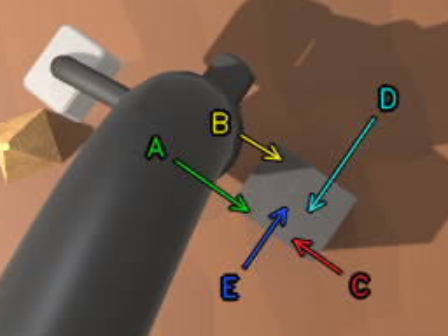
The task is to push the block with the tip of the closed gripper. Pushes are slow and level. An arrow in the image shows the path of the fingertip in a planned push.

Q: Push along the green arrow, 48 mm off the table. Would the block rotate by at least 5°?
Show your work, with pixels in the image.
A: The push goes from (176, 161) to (246, 210).
In the image, it goes mostly right.
The center of mass is at (293, 198).
The push's line passes below the center of mass.
Pushing right, below the center of mass, turns it counterclockwise.
Answer: Yes.
